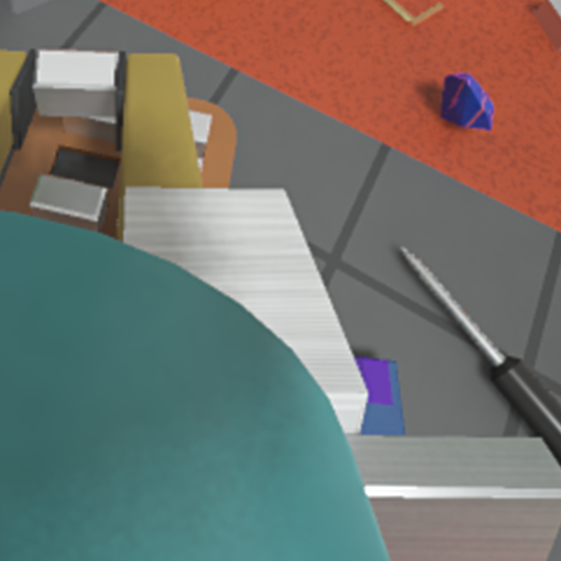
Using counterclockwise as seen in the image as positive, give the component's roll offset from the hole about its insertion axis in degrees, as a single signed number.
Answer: 13
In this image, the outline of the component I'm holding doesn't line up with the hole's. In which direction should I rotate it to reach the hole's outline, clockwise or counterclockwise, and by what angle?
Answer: Clockwise, 13°.
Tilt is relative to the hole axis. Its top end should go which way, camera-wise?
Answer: Away from the camera.
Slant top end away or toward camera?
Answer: away
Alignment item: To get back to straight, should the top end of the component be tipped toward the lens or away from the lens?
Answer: The top end should be tipped 8° away from the lens.
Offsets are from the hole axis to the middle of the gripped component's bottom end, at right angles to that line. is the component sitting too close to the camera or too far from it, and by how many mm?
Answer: too far from the camera, 1.5 mm
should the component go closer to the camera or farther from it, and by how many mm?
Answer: closer to the camera, 1.5 mm
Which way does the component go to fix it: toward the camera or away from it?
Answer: Toward the camera, 1.5 mm.
